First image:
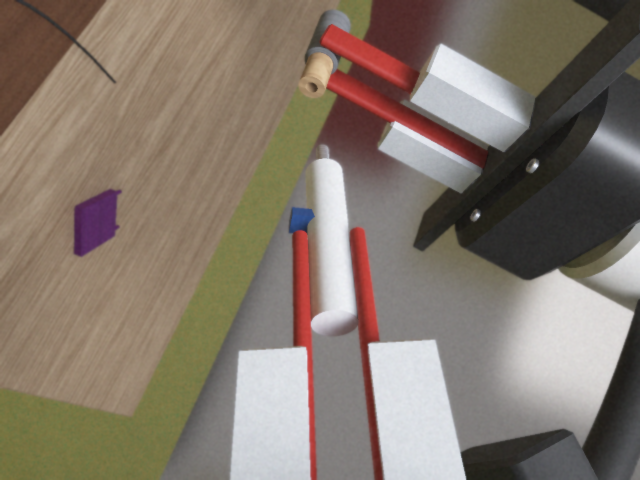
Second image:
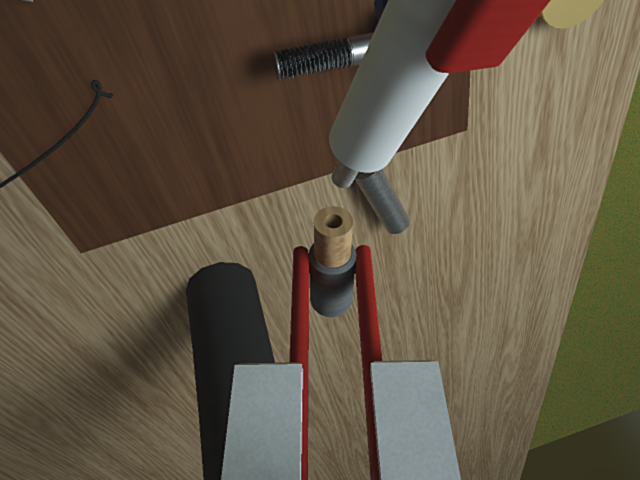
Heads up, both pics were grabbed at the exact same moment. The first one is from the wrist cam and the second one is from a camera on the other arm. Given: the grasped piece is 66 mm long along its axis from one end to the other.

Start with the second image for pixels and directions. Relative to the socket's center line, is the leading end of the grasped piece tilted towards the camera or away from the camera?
Away
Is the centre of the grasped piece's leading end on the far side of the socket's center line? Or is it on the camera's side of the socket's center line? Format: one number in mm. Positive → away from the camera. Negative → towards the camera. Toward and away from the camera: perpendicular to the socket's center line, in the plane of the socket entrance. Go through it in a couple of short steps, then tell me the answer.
The second image: leading end at (341, 179), socket at (333, 221)
The first image: leading end at (322, 149), socket at (311, 87)
Let g be the gap along the axis, d the offset away from the second image's camera, and s the offset to the right in the second image
s ≈ 1.4 mm
In the second image it looks 8.0 mm out along the axis: 0.63 g + 0.78 d - 0.01 s = 8.0
In the first image it looks 10.0 mm across the axis (right is positive): -1.0 d + 0.09 s = 10.0
Solving: g = 24.9 mm, d = -9.9 mm
So: -9.9
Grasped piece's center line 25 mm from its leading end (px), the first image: (325, 202)
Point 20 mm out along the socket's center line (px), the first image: (296, 128)
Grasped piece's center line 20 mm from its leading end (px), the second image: (377, 113)
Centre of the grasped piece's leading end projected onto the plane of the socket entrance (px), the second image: (338, 255)
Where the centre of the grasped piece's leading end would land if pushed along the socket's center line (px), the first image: (338, 97)
